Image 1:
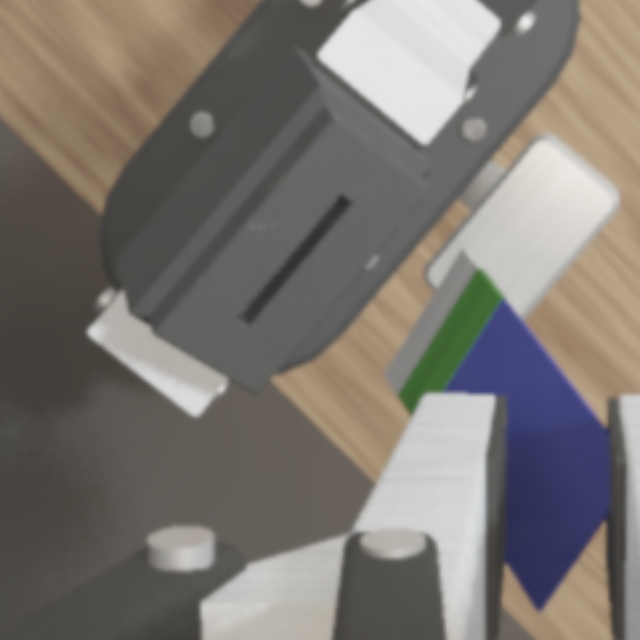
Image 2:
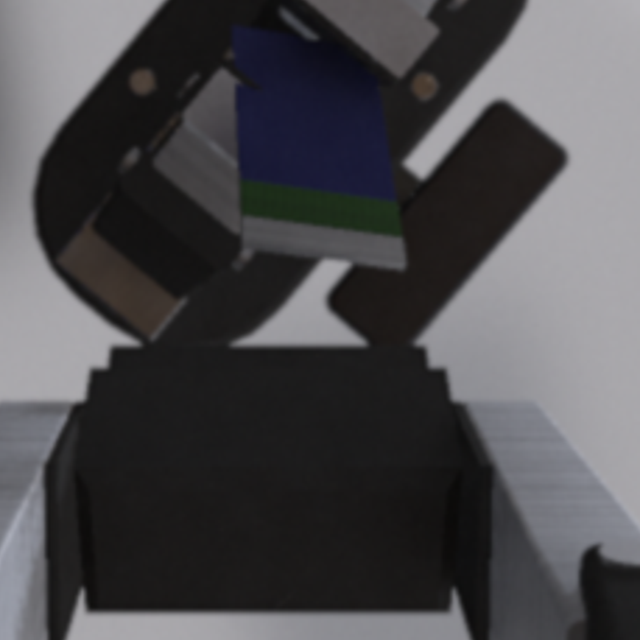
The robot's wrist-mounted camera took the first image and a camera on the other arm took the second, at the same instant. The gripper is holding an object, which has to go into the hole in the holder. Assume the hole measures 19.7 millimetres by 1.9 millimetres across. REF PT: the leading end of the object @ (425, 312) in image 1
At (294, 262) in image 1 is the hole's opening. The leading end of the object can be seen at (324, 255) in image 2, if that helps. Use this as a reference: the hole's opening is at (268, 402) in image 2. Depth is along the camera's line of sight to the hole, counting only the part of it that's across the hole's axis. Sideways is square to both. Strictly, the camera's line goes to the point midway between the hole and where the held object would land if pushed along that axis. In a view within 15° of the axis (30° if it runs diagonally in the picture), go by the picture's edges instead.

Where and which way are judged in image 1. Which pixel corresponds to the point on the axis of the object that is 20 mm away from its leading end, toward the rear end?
(502, 421)
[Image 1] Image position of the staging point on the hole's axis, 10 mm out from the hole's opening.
(312, 298)
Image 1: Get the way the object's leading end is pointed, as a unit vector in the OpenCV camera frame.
[-0.48, -0.53, 0.70]
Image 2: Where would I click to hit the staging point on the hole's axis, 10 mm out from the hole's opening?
(268, 349)
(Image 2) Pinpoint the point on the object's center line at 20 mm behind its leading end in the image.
(312, 136)
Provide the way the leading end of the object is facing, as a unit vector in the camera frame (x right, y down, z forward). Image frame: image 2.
[0.05, 0.70, -0.71]
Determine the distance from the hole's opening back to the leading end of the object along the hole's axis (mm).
11
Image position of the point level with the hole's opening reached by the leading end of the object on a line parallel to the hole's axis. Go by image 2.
(327, 311)
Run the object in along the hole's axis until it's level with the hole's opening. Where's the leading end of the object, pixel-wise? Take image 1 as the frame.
(401, 272)
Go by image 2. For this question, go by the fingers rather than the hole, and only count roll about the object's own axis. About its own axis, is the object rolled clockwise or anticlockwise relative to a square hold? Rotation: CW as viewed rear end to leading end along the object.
clockwise
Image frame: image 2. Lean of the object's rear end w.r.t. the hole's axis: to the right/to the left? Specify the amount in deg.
2° left
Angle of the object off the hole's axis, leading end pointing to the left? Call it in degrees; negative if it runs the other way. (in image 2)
-2
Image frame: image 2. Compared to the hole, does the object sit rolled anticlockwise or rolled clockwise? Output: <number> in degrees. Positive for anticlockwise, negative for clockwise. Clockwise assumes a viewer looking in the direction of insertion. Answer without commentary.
13
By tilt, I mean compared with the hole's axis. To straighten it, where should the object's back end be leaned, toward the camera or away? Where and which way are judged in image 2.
It should be leaned away from the camera.
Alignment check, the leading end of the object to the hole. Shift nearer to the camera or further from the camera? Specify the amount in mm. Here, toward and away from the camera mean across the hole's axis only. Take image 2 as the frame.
12 mm further
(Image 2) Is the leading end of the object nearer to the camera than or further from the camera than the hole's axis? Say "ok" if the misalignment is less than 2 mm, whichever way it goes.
nearer
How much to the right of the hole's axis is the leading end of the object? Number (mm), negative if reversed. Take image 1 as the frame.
11
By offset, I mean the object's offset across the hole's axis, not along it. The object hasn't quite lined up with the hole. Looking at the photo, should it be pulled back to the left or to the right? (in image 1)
It should be pulled back to the left.
